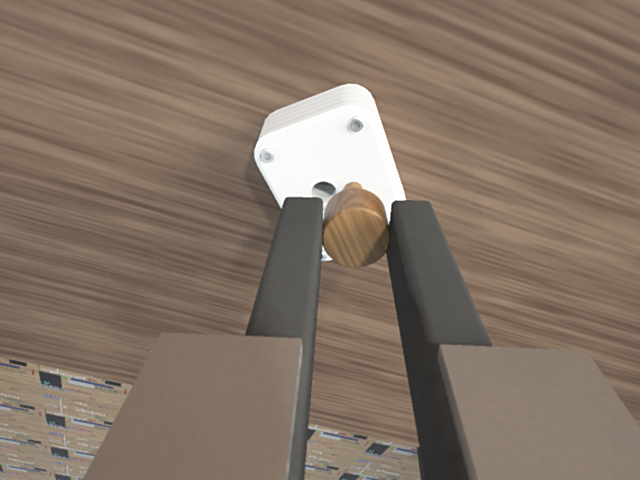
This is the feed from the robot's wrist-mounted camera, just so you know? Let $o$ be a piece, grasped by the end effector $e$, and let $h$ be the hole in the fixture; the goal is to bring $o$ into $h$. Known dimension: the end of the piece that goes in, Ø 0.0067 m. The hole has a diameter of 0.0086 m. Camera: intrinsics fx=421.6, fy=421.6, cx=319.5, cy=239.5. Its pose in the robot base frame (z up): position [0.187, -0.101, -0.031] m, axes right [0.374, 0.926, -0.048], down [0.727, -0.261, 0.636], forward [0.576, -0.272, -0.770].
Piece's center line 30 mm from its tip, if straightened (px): (354, 252)
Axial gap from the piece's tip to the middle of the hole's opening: 1 mm
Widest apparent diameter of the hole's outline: 26 px
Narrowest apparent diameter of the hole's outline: 22 px
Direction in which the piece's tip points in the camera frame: [0.05, -0.50, 0.87]
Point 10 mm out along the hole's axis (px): (322, 211)
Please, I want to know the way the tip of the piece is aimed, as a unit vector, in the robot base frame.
[0.16, -0.06, -0.99]
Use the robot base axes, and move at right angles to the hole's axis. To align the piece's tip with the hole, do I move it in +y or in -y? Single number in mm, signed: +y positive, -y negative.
-10
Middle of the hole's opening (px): (323, 193)
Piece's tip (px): (353, 191)
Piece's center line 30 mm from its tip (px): (356, 236)
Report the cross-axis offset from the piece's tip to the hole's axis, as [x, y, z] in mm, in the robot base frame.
[-2.0, -9.6, 0.0]
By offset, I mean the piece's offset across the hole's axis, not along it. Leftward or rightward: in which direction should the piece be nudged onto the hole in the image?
Leftward
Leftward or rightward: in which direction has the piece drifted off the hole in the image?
Rightward
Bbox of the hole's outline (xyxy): [310, 182, 336, 204]
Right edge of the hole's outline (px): (336, 193)
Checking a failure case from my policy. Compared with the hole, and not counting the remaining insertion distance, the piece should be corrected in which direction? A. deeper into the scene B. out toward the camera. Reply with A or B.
A
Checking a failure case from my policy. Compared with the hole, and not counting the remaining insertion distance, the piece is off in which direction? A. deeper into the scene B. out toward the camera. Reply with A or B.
B
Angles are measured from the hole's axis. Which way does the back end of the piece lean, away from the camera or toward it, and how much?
Toward the camera, 10 degrees.
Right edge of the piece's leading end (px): (363, 191)
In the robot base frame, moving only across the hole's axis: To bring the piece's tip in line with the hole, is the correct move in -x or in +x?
-x
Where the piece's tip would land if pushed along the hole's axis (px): (353, 189)
